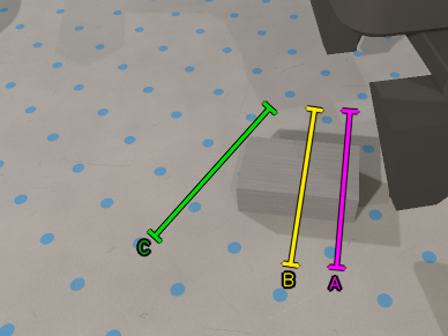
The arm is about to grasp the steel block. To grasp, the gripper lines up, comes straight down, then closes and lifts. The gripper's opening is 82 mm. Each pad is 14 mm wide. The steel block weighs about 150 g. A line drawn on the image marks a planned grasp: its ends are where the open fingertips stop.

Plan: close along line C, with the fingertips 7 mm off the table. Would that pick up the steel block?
No.
